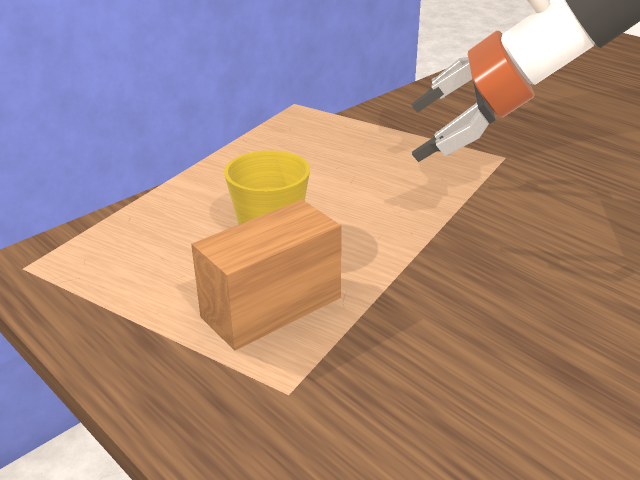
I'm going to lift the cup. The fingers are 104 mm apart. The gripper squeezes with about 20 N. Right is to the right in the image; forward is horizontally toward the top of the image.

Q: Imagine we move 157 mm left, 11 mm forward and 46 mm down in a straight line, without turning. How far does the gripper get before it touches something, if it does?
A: About 100 mm
